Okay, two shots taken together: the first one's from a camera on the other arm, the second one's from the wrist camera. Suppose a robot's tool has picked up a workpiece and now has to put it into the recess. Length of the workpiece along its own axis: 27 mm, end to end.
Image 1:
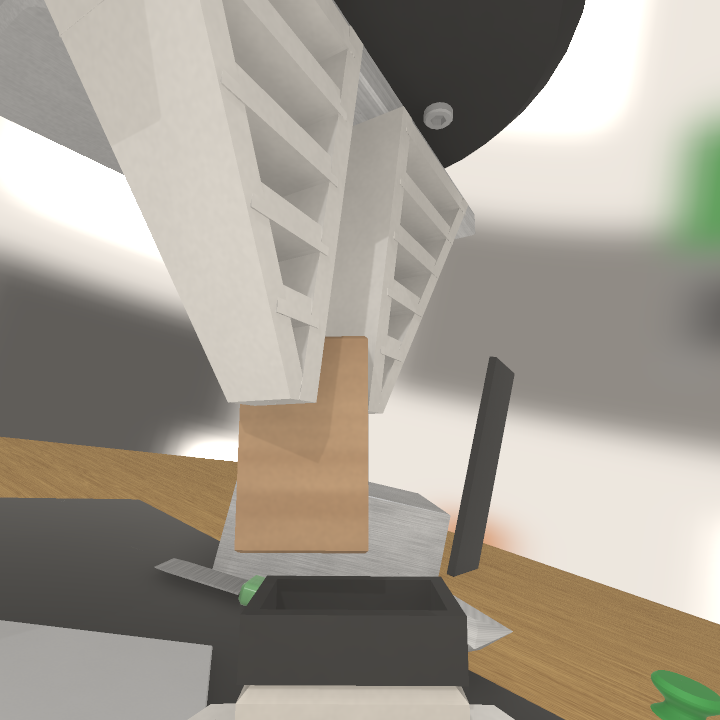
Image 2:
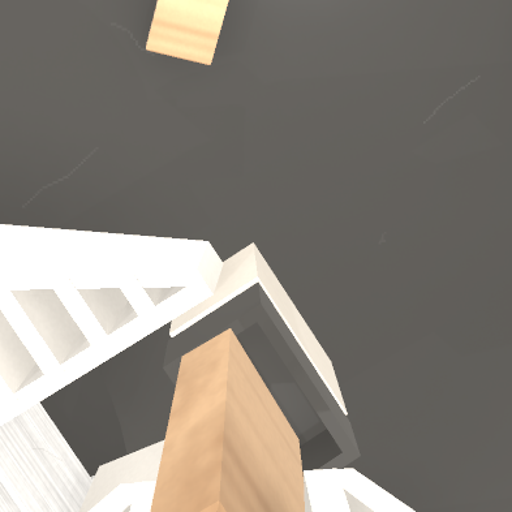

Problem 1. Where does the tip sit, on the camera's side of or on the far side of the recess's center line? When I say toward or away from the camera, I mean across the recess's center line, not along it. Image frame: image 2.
Camera's side
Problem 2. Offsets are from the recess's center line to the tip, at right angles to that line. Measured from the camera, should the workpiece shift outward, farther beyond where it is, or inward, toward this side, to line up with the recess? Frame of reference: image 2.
Outward
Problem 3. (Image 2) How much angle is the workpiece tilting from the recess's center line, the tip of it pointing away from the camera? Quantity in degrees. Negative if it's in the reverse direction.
-1
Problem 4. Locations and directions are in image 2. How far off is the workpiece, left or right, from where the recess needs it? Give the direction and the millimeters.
2.6 mm left
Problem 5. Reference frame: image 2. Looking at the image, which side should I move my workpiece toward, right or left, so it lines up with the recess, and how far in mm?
Right, 2.6 mm
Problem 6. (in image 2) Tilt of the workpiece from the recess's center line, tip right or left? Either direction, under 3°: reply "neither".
neither
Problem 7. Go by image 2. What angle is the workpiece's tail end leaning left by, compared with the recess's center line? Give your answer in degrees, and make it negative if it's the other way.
2
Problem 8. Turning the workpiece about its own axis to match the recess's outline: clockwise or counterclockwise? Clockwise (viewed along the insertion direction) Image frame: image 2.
Counterclockwise
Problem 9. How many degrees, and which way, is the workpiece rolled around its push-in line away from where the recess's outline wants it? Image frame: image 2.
2° clockwise.
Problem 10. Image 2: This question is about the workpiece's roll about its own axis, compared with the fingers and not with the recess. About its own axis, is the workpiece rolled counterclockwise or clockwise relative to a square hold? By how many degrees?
29° counterclockwise
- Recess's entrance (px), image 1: [354, 593]
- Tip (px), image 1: [305, 546]
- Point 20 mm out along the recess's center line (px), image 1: [355, 429]
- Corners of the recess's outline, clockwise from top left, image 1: [277, 579], [430, 580], [447, 610], [259, 609]
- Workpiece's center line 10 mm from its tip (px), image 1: [306, 465]
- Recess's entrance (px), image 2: [262, 412]
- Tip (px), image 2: [240, 396]
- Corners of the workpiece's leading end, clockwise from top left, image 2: [182, 354], [230, 326], [298, 437], [250, 465]
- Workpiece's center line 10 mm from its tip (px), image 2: [238, 456]
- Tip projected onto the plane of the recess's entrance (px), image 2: [239, 370]
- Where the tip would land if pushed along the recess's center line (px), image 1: [303, 591]
